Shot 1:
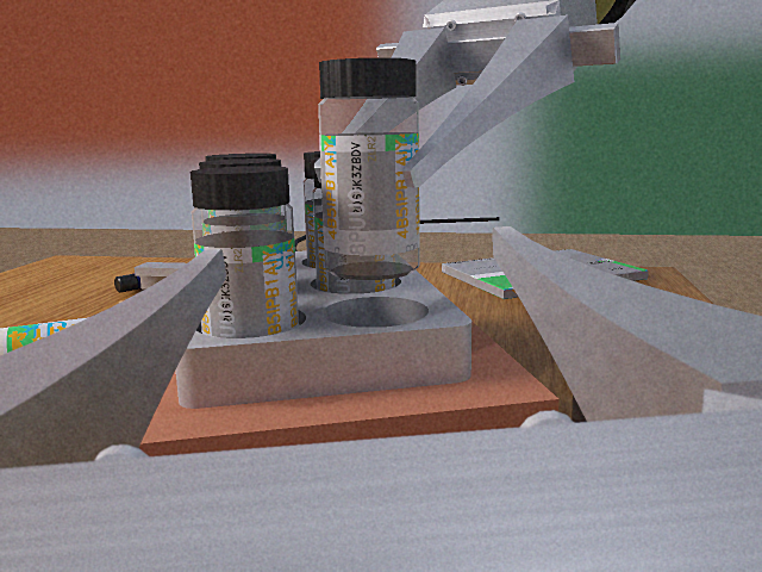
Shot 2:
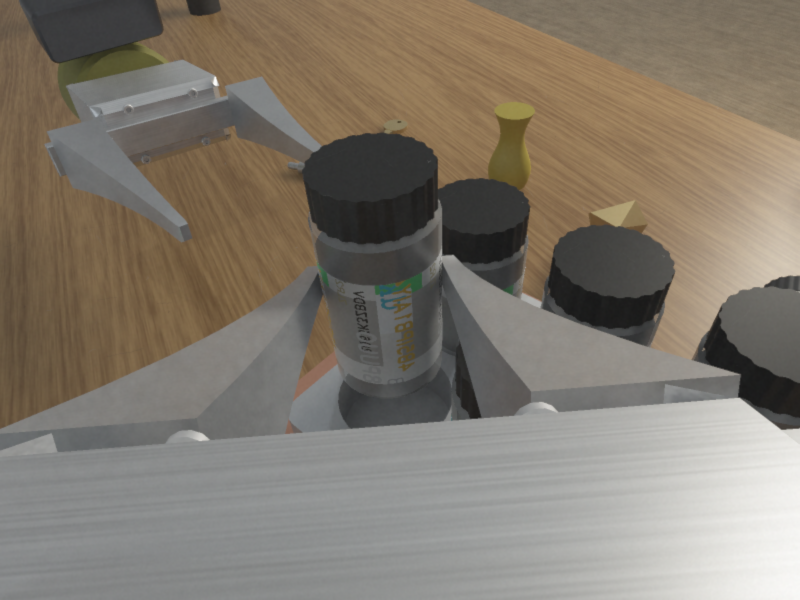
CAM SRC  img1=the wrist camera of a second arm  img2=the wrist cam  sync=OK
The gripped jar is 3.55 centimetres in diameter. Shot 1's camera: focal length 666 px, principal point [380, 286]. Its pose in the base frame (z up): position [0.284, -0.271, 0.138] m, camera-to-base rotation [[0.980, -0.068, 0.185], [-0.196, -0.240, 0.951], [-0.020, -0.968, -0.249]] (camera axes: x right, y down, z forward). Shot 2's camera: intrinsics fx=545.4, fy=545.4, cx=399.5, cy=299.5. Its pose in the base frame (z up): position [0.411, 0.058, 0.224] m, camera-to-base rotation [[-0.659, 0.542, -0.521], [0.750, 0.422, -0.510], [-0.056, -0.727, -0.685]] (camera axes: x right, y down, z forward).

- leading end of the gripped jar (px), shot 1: [372, 270]
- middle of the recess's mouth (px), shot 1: [375, 310]
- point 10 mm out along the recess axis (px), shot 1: [374, 285]
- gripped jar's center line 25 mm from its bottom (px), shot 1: [370, 203]
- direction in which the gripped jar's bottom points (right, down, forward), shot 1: [0.02, 0.97, 0.25]
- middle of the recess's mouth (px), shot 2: [395, 394]
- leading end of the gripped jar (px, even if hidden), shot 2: [389, 359]
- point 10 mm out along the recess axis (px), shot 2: [393, 376]
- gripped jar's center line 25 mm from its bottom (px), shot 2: [384, 307]
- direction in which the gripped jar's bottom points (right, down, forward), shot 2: [0.05, 0.73, 0.69]
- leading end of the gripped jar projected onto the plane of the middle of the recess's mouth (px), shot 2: [393, 389]
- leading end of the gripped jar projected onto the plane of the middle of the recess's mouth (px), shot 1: [373, 312]
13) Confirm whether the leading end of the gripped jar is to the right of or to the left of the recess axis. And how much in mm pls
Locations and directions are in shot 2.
0.6 mm left
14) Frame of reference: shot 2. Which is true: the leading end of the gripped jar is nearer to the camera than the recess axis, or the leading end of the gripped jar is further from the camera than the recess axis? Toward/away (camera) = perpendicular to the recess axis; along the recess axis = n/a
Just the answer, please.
further
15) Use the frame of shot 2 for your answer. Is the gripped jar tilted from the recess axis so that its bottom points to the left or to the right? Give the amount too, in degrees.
0 degrees
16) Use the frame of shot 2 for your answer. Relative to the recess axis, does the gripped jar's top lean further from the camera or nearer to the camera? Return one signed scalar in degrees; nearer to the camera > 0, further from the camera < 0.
0
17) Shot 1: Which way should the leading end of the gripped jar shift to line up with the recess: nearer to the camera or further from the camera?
further
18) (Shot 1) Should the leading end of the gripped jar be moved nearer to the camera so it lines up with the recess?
no
